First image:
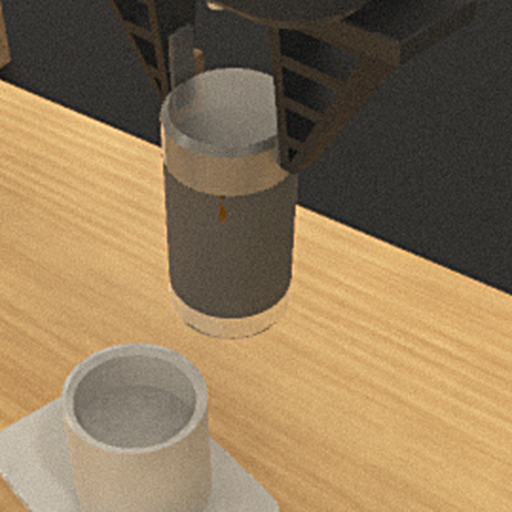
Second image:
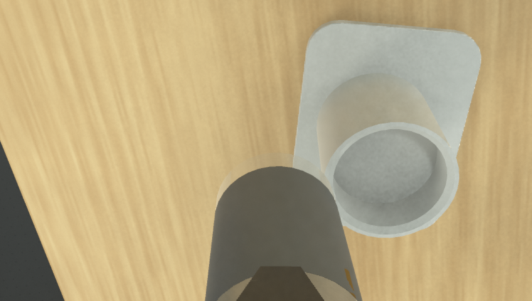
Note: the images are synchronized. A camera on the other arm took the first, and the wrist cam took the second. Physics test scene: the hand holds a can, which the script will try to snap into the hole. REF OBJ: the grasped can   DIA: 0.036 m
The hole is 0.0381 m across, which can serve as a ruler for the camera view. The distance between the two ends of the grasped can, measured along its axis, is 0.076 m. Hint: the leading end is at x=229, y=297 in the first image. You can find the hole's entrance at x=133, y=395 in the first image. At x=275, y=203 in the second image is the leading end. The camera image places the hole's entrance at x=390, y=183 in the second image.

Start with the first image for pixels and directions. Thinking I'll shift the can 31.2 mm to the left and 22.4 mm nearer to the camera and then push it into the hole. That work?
Not yet. Swing the can's rear end 5 degrees further from the camera, pivoting on its leading end. Then make that move, and slide it straight in.
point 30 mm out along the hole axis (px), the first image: x=125, y=327
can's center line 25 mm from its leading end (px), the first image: x=229, y=241
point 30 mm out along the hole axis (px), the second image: x=407, y=236
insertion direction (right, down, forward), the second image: [0.02, -0.47, 0.88]
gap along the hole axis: 17.8 mm
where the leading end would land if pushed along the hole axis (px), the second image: x=275, y=174
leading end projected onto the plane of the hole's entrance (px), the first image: x=230, y=338
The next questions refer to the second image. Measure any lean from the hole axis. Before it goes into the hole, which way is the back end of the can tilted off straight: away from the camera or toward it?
The back end is tilted 4° toward the camera.
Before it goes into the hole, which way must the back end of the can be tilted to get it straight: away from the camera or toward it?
The back end must be tilted 4° away from the camera.
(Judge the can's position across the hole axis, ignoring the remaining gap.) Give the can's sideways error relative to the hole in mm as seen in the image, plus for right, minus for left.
-37.2 mm
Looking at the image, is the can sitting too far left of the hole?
Yes
